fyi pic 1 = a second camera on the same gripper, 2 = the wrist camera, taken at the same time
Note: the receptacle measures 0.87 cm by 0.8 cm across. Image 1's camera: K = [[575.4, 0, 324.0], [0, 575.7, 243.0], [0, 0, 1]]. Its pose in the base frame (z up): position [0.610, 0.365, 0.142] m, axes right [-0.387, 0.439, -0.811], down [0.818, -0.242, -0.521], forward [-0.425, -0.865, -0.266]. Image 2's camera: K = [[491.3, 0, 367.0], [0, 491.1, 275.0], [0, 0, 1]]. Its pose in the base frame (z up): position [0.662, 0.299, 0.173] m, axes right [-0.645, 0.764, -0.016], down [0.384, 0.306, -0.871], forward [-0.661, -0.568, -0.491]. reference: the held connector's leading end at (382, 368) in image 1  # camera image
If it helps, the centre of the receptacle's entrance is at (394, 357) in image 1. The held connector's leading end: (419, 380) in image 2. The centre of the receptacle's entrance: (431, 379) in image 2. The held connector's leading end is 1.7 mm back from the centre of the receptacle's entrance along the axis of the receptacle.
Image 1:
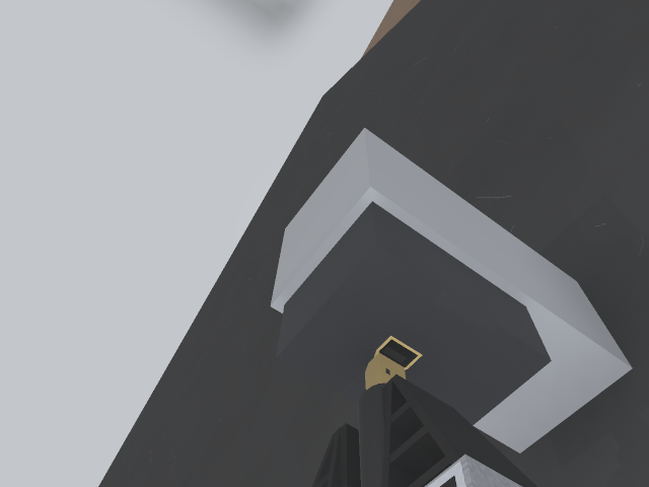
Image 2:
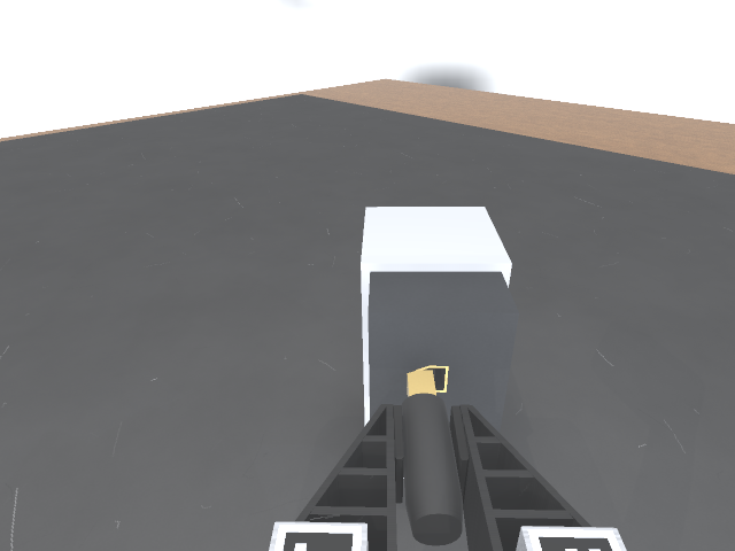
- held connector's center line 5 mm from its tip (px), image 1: (383, 382)
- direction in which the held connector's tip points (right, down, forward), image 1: [0.02, -0.48, 0.88]
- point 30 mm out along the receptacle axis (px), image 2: (441, 461)
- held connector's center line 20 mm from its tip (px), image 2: (425, 432)
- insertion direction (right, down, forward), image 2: [0.03, -0.49, 0.87]
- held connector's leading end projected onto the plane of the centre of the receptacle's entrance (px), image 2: (419, 376)
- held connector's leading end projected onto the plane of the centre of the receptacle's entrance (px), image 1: (382, 364)
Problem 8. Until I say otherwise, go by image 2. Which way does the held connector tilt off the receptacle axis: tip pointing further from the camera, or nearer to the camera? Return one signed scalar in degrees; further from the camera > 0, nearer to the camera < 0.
0
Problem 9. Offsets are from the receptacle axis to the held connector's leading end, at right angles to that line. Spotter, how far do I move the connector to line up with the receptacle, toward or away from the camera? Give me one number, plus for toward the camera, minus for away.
-2 mm
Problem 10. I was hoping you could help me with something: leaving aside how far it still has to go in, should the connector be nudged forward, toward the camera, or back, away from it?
back
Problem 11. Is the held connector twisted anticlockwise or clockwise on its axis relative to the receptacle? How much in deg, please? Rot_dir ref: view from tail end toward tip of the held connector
0°
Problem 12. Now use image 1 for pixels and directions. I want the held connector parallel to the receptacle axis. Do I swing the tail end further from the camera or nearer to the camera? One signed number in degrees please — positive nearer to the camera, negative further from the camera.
-1
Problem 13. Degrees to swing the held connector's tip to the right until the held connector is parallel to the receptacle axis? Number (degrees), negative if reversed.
1
